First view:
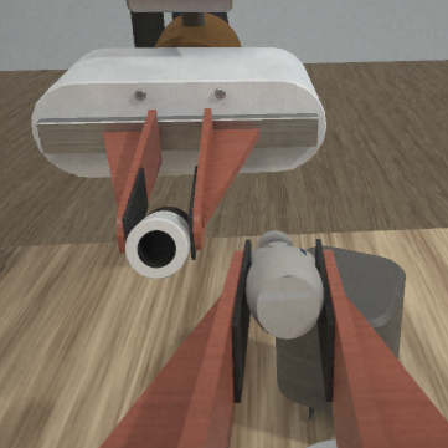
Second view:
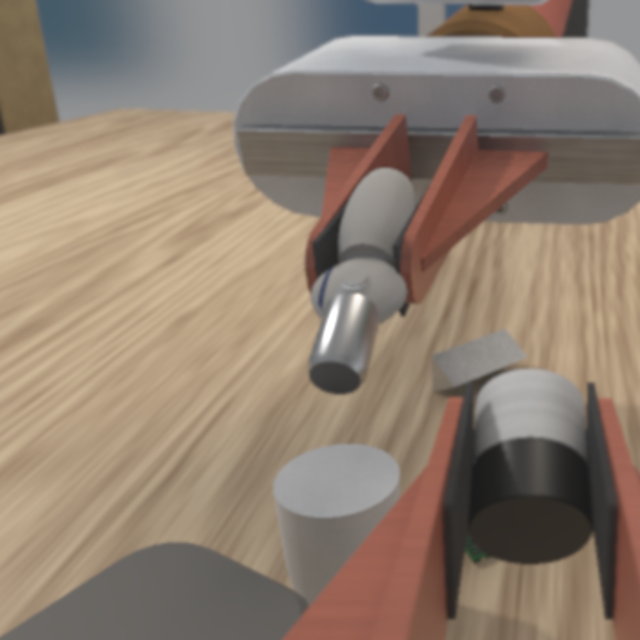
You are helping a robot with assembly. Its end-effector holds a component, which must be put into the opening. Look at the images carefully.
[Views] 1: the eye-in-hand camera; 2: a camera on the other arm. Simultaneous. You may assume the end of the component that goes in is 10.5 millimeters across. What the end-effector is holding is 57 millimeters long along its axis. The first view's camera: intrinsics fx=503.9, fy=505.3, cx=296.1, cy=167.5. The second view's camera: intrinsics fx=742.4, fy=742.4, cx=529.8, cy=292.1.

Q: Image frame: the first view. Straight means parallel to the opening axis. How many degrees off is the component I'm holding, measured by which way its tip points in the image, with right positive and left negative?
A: 2°
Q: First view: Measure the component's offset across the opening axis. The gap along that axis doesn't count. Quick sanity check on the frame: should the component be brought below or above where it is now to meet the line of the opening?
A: Below
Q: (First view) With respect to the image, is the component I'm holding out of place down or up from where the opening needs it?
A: up
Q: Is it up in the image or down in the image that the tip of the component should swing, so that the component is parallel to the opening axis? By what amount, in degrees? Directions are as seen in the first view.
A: 3 degrees up
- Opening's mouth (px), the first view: (156, 249)
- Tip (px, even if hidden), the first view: (274, 247)
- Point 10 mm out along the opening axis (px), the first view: (150, 257)
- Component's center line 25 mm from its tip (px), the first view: (279, 267)
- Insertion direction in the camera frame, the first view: [-0.11, -0.07, 0.99]
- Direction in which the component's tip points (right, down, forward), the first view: [-0.09, -0.02, 1.00]
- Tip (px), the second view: (334, 378)
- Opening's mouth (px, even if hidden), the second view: (530, 404)
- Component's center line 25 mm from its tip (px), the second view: (362, 281)
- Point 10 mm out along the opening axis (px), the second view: (530, 361)
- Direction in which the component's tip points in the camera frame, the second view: [-0.03, 0.68, -0.73]
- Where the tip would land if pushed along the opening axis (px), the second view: (327, 404)
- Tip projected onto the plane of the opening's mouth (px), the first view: (273, 243)
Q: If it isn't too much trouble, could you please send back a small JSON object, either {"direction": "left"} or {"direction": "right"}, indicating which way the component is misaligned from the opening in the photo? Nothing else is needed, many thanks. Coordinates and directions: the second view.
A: {"direction": "left"}
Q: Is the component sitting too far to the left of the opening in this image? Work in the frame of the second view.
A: Yes
